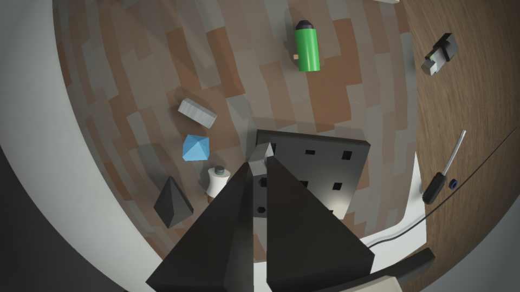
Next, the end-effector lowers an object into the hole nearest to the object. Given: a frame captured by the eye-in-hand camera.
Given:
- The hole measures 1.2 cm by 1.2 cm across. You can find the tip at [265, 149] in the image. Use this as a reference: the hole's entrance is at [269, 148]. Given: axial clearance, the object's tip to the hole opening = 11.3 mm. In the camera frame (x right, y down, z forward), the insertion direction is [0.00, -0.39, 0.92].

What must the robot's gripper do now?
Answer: Tilt the object's rear end 10° to the right and 2° further from the camera, pivoting on its tip. Twist it 23° clockwise, as seen from its rear end. Shift the object 3 mm to the right and 5 mm further from the camera. Then guide it straight in.
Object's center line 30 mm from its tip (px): [259, 164]
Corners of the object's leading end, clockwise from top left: [258, 145], [269, 142], [273, 153], [261, 155]
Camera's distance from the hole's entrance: 18.7 cm
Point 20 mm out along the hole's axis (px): [270, 158]
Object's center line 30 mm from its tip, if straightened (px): [266, 165]
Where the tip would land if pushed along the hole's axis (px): [265, 144]
